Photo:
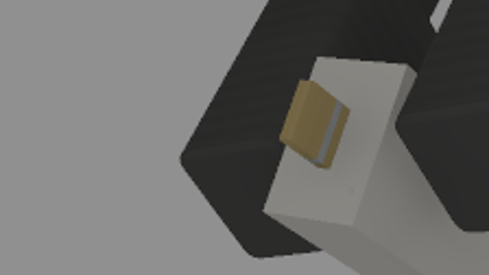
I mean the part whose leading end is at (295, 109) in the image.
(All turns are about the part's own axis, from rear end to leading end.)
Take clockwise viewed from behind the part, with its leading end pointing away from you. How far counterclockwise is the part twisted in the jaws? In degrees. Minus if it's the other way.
13.3
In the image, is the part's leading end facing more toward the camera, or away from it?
Toward
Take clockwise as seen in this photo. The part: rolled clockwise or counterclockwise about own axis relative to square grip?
Clockwise
